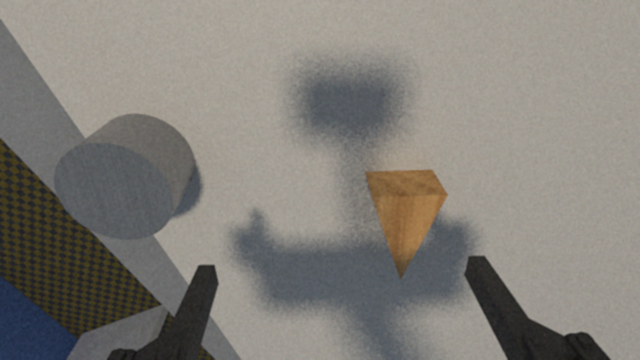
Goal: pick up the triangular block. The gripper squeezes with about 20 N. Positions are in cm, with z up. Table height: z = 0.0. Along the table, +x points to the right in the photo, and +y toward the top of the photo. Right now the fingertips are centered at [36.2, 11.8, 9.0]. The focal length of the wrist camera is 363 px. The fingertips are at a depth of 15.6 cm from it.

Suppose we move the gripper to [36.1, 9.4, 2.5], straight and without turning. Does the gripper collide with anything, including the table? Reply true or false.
true
